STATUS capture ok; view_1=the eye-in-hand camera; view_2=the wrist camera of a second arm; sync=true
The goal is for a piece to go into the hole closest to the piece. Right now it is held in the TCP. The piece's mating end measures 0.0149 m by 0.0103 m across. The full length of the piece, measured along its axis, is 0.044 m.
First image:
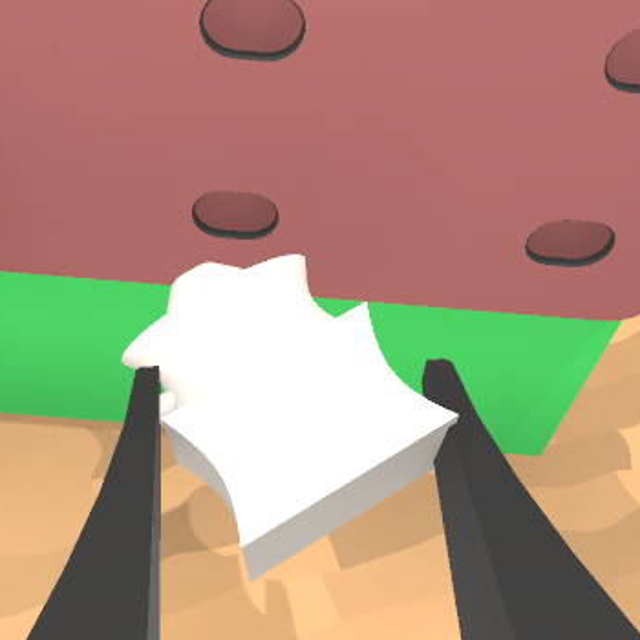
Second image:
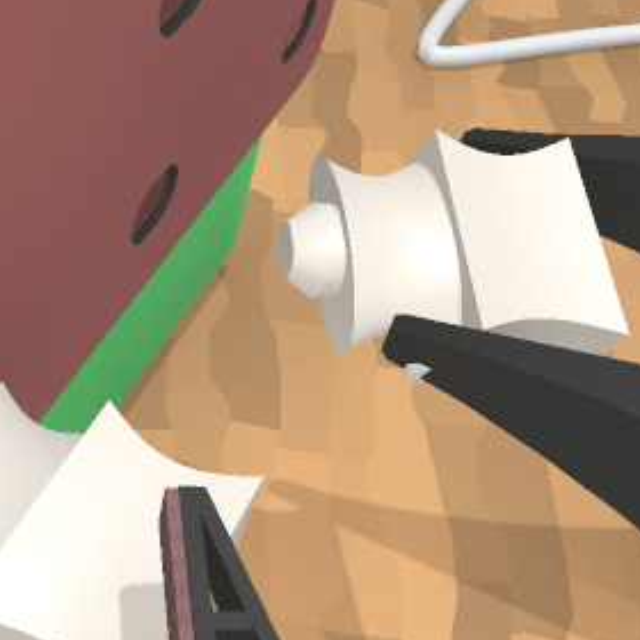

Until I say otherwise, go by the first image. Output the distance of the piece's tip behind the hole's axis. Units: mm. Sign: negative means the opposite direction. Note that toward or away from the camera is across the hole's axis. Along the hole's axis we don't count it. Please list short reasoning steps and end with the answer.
The first image: leading end at (194, 279), hole at (235, 216)
The second image: leading end at (285, 249), hole at (155, 204)
Let g be the gap along the axis, d the offset away from the first image's camera, and s the offset to the right in the first image
s ≈ -6.0 mm
In the first image it looks 10.6 mm out along the axis: 0.67 g + 0.74 d + 0.02 s = 10.6
In the second image it looks 20.4 mm out along the axis: 0.96 g + 0.19 d + 0.21 s = 20.4
Solving: g = 24.0 mm, d = -7.2 mm
Final answer: -7.2
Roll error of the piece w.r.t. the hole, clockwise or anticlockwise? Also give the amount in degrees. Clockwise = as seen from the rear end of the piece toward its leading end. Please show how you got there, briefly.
Across its leading end, its midline runs from (171, 292) to (217, 267)
Matched to the hole, that would run from (170, 289) to (217, 270)
So it's rolled about 11° anticlockwise
Final answer: Anticlockwise, 11°
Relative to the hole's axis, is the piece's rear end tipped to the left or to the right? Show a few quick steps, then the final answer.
Leading end at (194, 279)
30 mm back along its center line: (294, 422)
If it were straight, that would be at (177, 434)
The difference has a component of 117.2 px to the right
At about 6.97 px/mm, that's 117.2 / 6.97 = 16.8 mm
Its rear end leans asin(16.8 / 30) = 34° that way, so its leading end points to the left
Final answer: Right
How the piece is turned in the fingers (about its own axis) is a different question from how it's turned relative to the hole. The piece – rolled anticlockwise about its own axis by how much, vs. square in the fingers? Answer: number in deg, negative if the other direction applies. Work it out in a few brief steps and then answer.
Across its leading end, its midline runs from (171, 292) to (217, 267)
Square in the fingers, that would run from (170, 290) to (217, 268)
So it's rolled about 6° anticlockwise
Final answer: +6
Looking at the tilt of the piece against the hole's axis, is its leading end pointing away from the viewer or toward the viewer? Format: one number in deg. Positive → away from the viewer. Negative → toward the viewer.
-5
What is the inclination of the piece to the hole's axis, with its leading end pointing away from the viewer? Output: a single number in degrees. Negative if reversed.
-5
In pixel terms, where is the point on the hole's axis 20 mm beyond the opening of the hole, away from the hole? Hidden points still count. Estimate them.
(229, 296)
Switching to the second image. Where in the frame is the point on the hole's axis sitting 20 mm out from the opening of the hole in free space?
(266, 251)
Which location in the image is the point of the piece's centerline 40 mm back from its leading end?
(536, 260)
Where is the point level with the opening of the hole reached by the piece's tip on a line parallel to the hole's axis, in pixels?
(142, 189)
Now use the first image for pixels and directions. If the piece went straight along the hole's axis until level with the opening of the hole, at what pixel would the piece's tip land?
(204, 181)
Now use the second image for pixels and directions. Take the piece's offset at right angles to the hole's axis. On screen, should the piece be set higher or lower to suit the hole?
lower
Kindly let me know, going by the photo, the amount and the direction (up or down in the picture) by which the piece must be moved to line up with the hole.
Down, 1.4 mm
